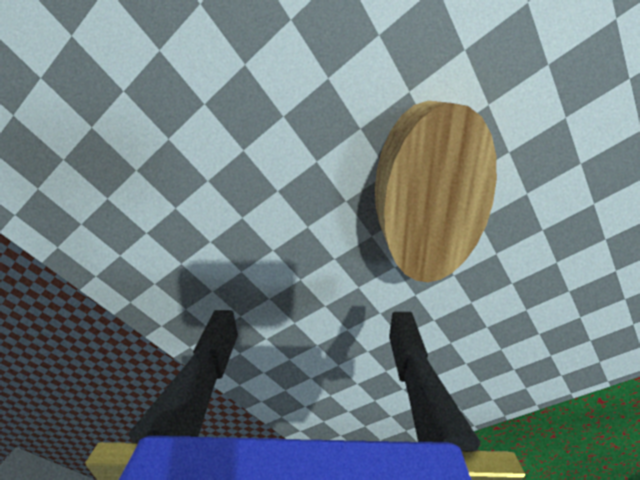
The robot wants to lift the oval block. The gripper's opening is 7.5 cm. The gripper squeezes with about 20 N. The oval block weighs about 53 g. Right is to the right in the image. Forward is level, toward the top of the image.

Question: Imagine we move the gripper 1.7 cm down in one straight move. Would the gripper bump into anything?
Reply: No.
